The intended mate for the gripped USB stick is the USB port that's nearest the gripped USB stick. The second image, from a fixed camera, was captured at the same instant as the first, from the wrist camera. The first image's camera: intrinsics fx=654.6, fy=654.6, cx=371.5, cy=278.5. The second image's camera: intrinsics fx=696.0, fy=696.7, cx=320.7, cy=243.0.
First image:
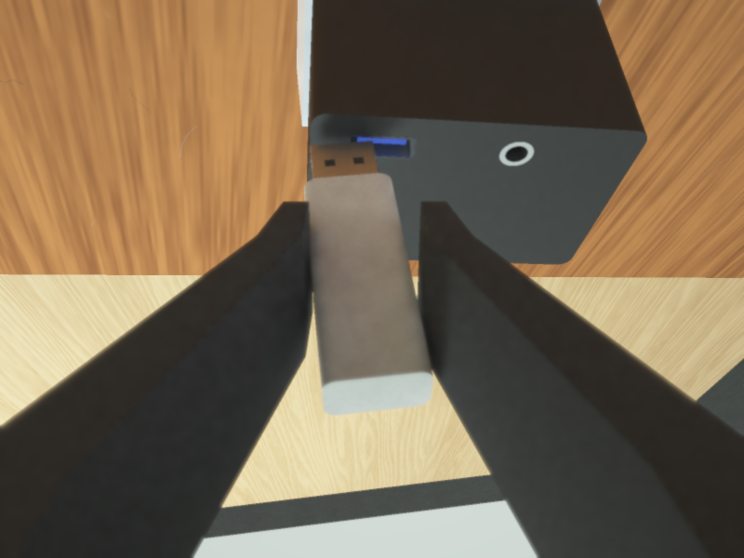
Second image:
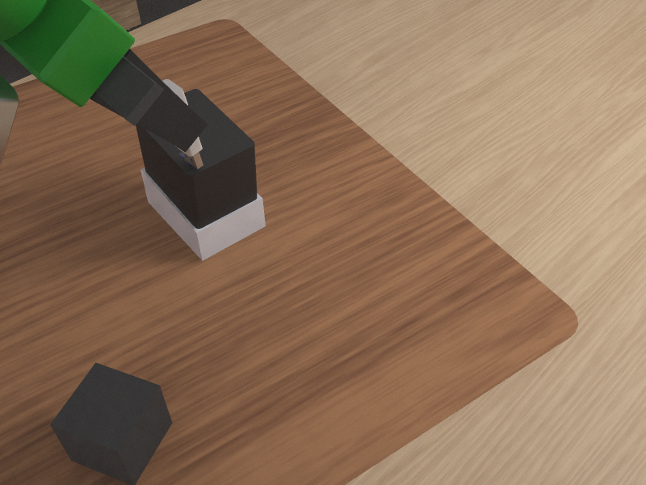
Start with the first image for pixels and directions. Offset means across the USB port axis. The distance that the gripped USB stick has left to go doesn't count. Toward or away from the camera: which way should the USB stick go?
Away from the camera
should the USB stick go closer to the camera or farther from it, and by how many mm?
farther from the camera, 2 mm
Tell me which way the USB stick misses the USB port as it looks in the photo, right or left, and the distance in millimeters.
Left, 8 millimeters
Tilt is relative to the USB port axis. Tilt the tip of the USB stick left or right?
Right
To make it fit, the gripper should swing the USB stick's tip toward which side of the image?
Right
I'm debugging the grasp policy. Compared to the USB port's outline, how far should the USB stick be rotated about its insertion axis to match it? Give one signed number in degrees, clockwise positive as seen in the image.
5.7°
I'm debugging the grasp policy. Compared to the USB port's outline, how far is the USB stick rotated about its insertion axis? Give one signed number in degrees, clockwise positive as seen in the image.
-5.7°
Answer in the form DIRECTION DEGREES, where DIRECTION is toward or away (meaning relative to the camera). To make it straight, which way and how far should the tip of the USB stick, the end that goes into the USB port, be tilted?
toward 6.7
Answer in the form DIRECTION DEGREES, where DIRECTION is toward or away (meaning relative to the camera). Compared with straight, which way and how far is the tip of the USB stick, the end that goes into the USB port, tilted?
away 6.7
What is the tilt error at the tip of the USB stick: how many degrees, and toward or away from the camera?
6.7° away from the camera
